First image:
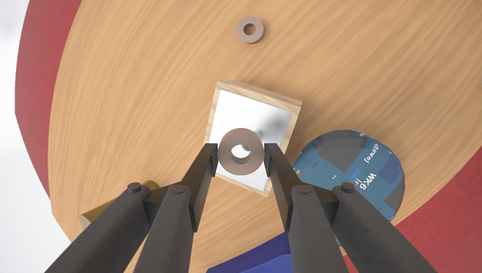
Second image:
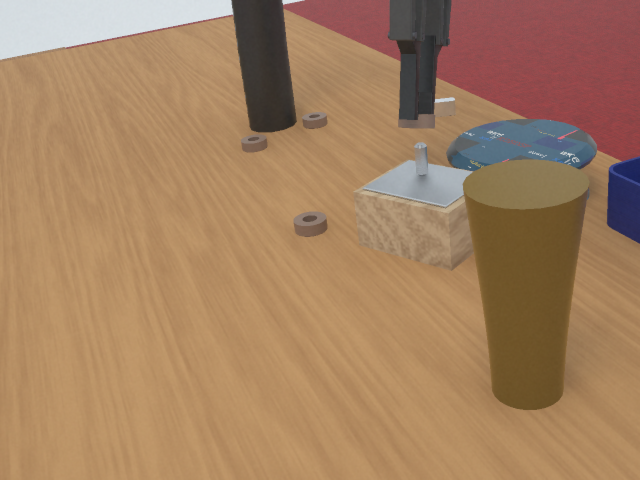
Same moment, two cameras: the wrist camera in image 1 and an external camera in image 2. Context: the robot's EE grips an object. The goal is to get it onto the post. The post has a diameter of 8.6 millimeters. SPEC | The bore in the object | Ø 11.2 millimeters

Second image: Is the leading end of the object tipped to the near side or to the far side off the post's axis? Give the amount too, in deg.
near side, 17°

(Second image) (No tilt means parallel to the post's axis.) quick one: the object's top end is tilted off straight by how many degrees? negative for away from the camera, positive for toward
-17°

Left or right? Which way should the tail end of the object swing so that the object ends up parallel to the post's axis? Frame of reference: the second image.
left

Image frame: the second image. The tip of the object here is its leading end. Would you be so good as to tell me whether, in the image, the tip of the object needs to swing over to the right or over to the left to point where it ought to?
It needs to swing 7° over to the right.
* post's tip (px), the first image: (247, 145)
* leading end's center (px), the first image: (240, 148)
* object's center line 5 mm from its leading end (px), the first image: (240, 151)
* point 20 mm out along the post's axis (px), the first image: (236, 157)
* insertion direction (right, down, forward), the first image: [0.32, -0.27, 0.91]
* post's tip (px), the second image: (420, 143)
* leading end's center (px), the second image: (416, 127)
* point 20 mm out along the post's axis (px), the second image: (418, 115)
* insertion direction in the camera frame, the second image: [0.12, 0.89, 0.45]
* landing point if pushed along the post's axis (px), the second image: (417, 143)
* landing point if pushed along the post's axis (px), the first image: (246, 142)
